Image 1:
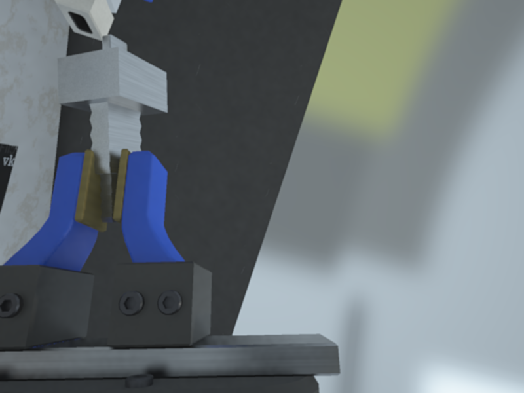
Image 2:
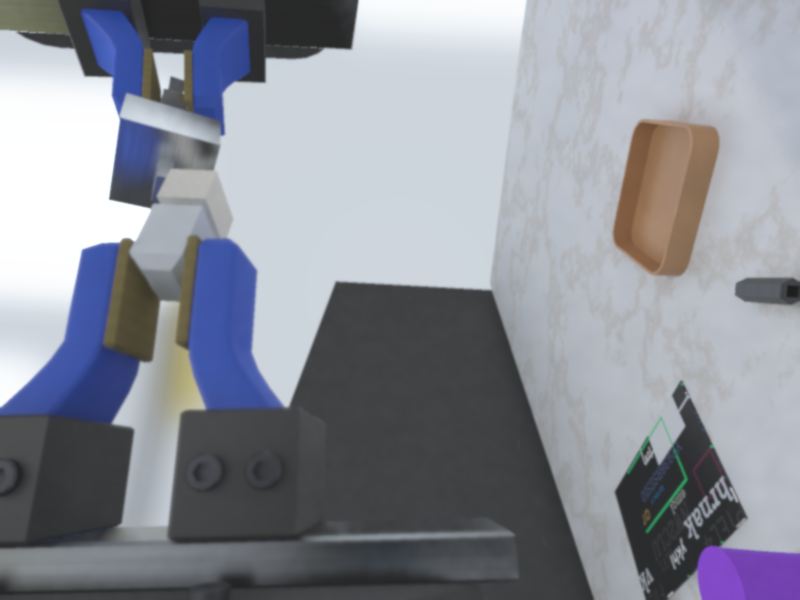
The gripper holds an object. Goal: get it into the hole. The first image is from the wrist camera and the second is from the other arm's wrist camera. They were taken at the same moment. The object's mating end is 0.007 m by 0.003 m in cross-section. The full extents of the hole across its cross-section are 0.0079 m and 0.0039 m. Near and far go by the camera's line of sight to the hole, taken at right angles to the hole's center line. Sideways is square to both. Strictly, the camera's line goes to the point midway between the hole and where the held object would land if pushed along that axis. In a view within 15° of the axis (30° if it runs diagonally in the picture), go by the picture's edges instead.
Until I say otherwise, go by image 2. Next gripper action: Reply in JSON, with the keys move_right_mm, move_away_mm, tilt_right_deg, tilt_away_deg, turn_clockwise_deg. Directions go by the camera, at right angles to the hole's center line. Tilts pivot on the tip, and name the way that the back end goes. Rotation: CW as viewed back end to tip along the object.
{"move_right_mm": 7.5, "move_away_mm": -6.0, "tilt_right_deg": 9, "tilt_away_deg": -18, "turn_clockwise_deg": 26}
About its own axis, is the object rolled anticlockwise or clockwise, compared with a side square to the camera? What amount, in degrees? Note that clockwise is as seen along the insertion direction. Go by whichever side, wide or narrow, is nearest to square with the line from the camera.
Anticlockwise, 2.9°
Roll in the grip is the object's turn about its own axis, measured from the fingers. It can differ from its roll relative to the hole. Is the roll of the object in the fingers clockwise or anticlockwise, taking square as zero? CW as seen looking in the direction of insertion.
Anticlockwise
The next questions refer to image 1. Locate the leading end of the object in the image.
(114, 40)
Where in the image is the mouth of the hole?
(80, 23)
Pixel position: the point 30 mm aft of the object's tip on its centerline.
(117, 147)
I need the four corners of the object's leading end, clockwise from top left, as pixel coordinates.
(101, 35), (110, 33), (127, 44), (119, 45)
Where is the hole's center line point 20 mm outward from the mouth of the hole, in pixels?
(53, 87)
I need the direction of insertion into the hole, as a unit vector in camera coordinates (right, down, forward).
[0.26, -0.95, 0.19]
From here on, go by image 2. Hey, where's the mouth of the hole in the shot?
(204, 193)
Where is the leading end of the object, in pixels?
(161, 190)
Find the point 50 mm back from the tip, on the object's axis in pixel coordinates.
(174, 94)
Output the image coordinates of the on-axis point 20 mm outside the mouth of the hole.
(229, 134)
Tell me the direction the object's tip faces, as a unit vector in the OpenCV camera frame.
[0.25, 0.66, -0.71]
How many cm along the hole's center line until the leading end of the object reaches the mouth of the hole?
0.13 cm
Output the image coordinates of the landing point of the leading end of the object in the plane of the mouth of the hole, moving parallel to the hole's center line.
(159, 194)
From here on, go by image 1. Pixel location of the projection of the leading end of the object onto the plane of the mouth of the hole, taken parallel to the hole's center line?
(116, 36)
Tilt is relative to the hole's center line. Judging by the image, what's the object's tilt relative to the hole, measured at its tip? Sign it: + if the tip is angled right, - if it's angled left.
-19.9°
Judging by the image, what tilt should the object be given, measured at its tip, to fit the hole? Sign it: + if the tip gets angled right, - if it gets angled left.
19.9°
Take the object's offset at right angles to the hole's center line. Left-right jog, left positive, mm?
9.0 mm
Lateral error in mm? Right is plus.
9.0 mm
